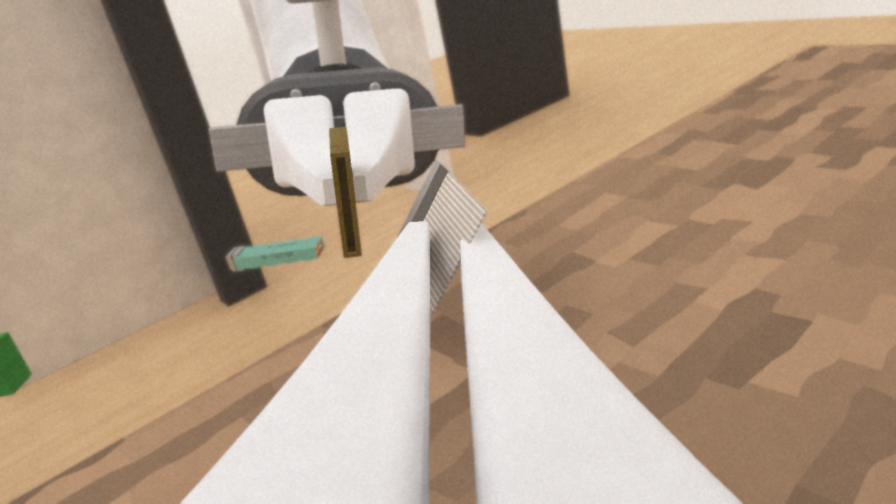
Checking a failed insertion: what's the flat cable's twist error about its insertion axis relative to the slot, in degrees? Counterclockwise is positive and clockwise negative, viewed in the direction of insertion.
-31°

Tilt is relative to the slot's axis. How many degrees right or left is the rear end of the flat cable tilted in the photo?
8° right.

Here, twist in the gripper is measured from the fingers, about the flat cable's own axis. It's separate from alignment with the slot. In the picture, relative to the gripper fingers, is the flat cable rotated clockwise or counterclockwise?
It's rotated clockwise.

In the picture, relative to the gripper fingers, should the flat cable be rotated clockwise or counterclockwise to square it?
It should be rotated counterclockwise.

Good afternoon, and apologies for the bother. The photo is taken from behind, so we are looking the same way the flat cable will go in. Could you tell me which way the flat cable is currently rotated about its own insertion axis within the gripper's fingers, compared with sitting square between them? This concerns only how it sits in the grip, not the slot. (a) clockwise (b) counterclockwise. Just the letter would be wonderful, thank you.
a

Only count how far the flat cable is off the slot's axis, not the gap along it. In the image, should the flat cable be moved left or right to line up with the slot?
Left

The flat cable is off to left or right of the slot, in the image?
Right

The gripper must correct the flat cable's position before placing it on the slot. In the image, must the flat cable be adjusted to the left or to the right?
To the left
